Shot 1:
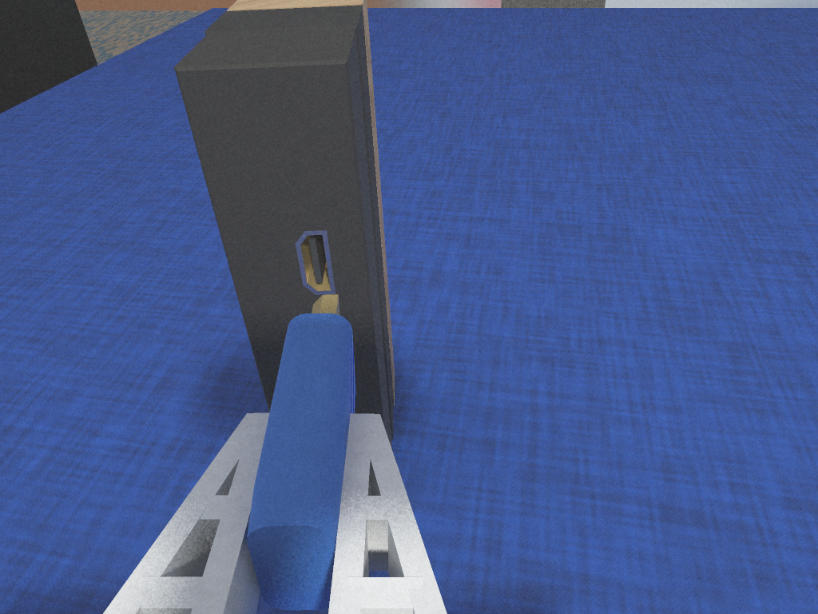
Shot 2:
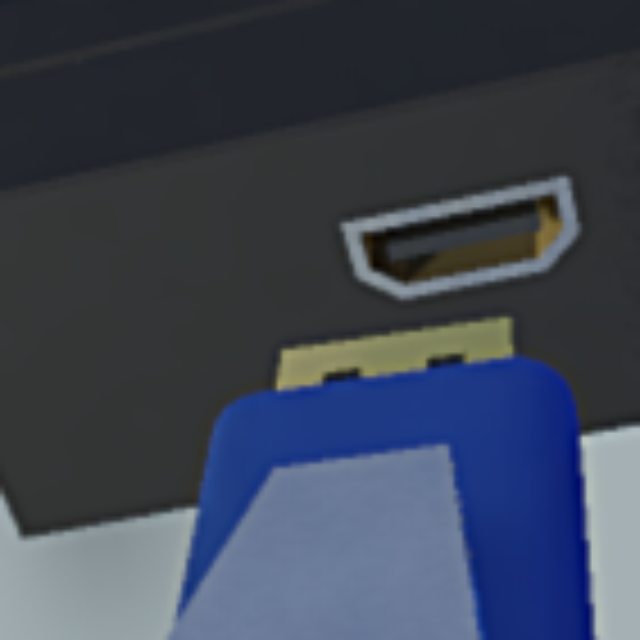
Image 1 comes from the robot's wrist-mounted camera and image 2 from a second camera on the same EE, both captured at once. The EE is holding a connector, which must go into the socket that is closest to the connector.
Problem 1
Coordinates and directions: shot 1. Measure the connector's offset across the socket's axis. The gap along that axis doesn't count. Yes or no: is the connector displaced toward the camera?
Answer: Yes
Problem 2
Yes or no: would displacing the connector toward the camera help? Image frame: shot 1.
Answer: No
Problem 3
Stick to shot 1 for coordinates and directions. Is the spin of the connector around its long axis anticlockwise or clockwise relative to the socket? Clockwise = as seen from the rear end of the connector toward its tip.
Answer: Clockwise
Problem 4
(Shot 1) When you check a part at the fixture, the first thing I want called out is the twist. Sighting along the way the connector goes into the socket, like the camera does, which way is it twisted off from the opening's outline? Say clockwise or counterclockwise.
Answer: clockwise
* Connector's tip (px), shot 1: (328, 325)
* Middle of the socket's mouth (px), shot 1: (315, 264)
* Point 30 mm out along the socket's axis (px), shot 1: (295, 360)
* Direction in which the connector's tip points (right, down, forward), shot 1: [-0.03, -0.62, 0.79]
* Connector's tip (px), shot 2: (402, 363)
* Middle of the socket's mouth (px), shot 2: (464, 242)
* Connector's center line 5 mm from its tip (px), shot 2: (399, 407)
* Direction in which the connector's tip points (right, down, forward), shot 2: [0.05, -0.61, 0.79]
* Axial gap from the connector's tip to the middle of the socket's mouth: 23.7 mm
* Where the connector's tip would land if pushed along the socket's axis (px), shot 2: (412, 184)
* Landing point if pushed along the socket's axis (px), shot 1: (338, 253)
